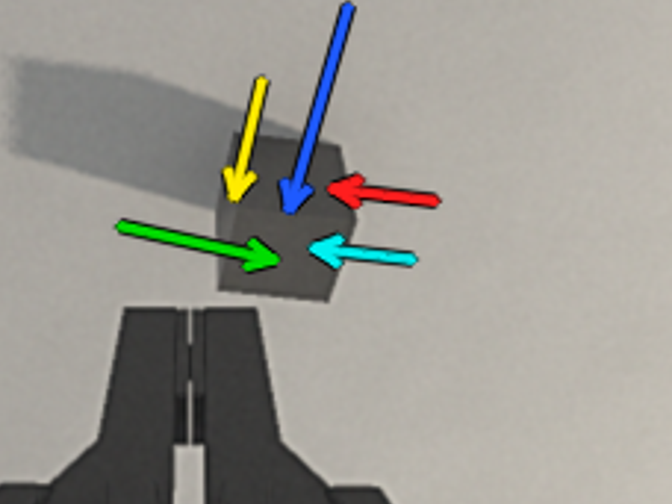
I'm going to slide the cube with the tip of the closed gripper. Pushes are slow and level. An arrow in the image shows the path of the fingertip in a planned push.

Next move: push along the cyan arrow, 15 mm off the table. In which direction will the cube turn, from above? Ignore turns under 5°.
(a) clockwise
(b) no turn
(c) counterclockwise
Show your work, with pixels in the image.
The push goes from (411, 259) to (314, 248).
In the image, it goes mostly left.
The center of mass is at (280, 216). Projected to the push's height, it's at (281, 223).
The push's line passes below the center of mass.
Pushing left, below the center of mass, turns it clockwise.
Answer: a
